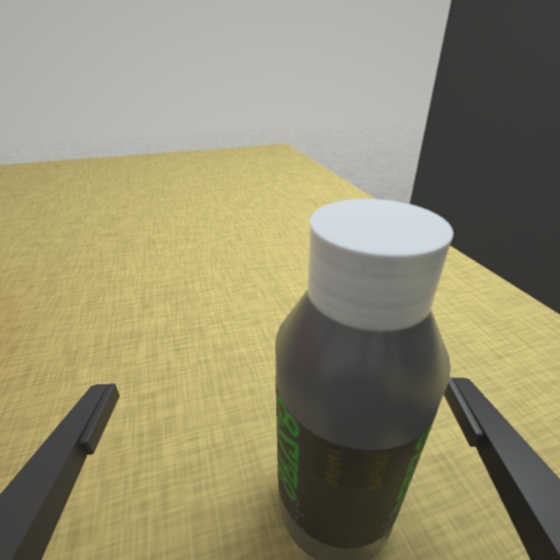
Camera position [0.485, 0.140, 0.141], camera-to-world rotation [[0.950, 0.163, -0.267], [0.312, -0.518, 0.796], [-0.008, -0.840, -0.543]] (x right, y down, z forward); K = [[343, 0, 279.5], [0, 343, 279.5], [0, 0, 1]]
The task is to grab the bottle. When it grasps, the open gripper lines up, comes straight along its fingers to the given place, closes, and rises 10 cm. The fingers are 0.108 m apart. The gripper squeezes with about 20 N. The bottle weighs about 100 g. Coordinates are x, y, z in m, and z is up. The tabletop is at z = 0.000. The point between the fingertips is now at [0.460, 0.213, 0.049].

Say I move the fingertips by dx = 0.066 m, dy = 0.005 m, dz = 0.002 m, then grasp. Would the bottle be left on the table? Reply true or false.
true

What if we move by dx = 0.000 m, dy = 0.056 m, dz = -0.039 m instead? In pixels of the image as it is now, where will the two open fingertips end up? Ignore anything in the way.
[211, 357] and [417, 353]

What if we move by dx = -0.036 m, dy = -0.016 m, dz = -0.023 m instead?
[22, 440] and [322, 434]
